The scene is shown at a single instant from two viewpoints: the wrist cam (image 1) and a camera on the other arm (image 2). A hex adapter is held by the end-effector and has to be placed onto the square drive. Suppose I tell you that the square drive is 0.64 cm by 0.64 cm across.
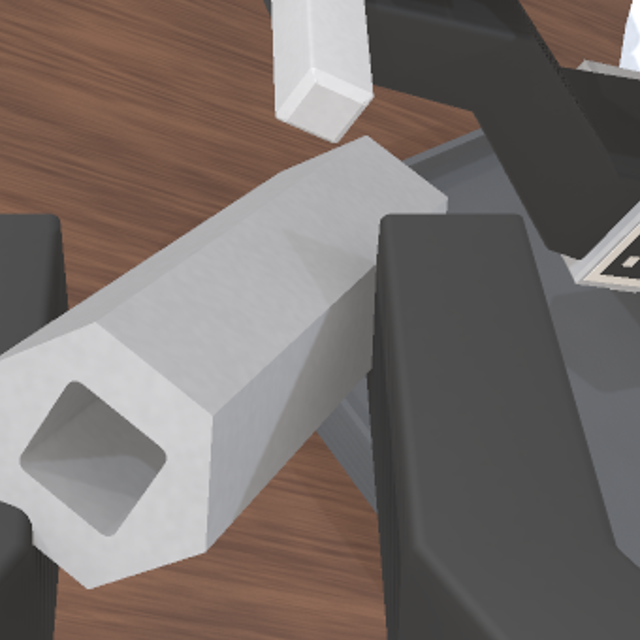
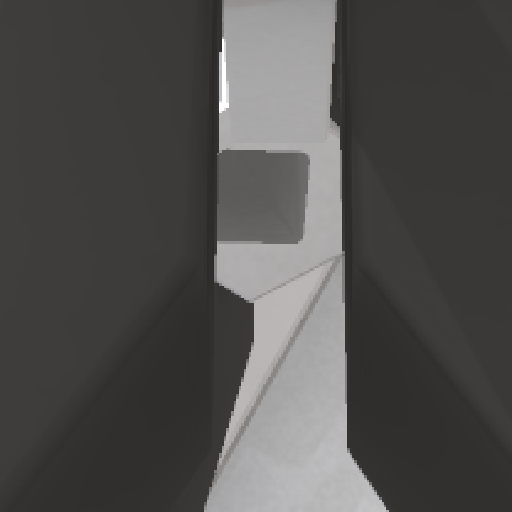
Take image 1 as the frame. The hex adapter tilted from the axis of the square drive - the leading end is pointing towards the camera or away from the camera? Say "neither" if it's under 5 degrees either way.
away

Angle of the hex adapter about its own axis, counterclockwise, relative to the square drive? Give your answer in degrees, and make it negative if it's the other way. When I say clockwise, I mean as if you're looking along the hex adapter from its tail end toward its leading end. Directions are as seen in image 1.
1.4

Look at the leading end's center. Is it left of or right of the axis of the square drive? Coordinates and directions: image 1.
right

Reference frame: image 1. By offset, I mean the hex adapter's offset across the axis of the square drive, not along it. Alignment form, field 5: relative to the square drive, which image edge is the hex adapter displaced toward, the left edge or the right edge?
Right edge

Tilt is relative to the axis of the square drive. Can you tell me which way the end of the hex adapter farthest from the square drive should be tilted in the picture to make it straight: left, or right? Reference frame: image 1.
Right

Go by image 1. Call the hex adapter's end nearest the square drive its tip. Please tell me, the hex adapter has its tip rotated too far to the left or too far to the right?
Too far to the right.

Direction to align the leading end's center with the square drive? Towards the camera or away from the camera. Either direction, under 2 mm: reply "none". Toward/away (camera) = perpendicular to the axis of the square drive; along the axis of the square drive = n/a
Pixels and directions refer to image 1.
none
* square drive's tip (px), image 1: [324, 112]
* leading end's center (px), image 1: [359, 231]
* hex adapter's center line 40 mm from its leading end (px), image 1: [155, 405]
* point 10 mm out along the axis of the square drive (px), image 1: [329, 192]
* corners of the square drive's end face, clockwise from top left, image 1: [314, 79], [367, 103], [334, 144], [282, 121]
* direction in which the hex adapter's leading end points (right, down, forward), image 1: [0.36, -0.29, 0.88]
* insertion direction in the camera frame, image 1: [0.00, -0.72, 0.69]
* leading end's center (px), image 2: [260, 196]
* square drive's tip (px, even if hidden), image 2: [279, 100]
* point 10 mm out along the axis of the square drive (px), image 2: [279, 151]
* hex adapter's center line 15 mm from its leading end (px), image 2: [222, 147]
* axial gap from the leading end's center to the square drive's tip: 15.0 mm
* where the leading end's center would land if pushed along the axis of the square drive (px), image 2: [258, 125]
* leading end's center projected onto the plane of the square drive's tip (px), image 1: [350, 109]
